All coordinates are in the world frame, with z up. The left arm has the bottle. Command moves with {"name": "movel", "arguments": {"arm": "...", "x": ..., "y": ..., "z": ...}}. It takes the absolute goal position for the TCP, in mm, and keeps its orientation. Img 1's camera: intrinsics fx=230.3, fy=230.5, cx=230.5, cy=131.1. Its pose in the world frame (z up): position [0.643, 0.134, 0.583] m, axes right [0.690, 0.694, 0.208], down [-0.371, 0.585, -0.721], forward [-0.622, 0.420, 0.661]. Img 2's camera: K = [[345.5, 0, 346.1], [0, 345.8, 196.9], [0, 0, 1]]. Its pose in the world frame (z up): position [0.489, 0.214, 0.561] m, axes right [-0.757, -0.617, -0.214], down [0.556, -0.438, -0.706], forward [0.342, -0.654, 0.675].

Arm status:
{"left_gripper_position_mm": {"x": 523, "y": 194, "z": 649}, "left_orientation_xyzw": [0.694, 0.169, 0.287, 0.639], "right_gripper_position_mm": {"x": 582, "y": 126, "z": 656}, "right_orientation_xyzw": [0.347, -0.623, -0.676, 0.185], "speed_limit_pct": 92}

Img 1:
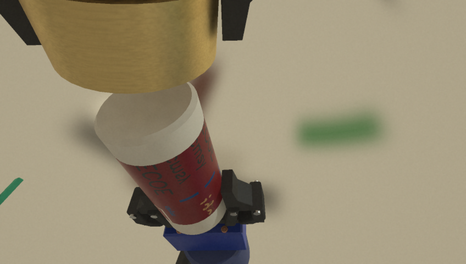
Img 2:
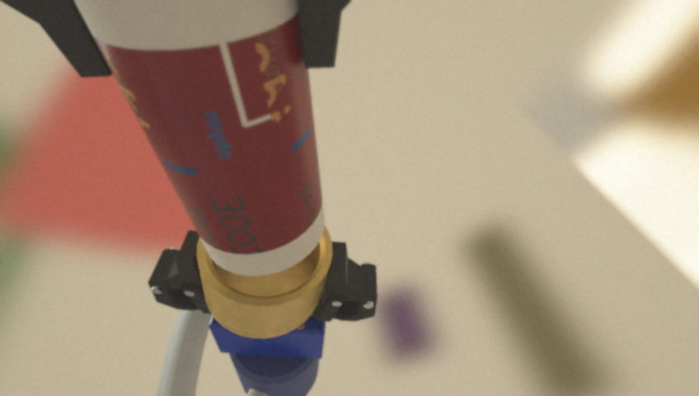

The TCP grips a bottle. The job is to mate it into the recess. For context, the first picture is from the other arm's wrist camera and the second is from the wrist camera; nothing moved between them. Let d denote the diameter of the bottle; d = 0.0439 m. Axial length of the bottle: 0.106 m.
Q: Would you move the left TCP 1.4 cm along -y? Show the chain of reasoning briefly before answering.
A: Now at {"x": 523, "y": 194, "z": 649}
Move by {"x": 0, "y": -14, "z": 0}
x: 523 + 0 = 523
y: 194 - 14 = 180
z: 649 + 0 = 649
=> {"name": "movel", "arguments": {"arm": "left", "x": 523, "y": 180, "z": 649}}
